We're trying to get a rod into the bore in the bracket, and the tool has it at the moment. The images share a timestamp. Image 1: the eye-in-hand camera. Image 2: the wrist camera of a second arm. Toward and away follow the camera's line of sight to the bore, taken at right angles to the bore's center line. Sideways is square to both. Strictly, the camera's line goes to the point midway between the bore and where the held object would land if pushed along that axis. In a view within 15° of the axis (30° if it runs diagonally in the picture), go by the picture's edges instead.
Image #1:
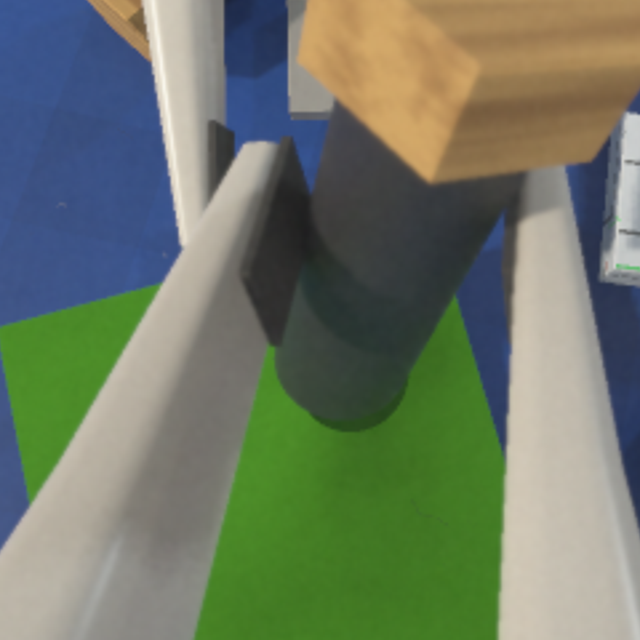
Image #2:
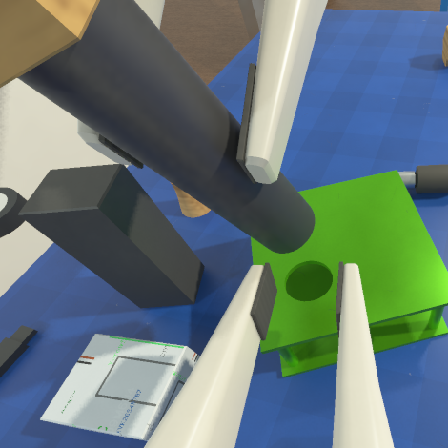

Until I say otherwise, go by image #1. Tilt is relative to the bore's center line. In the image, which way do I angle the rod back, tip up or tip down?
Tip up
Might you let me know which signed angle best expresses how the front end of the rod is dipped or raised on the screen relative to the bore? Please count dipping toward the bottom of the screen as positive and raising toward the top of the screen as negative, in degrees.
+17°
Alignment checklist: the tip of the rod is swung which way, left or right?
left
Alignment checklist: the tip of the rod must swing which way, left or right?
right
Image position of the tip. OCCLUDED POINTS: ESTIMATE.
[341, 359]
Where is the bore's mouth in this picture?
[353, 375]
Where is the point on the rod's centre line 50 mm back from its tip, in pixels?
[415, 177]
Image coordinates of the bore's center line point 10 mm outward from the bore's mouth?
[350, 371]
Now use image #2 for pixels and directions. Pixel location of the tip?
[289, 227]
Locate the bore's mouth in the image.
[308, 280]
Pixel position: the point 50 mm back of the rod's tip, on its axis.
[163, 114]
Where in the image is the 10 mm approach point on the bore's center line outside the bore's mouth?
[303, 265]
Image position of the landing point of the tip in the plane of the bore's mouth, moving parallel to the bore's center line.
[308, 280]
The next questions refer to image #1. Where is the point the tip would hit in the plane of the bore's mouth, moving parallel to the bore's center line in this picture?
[352, 374]
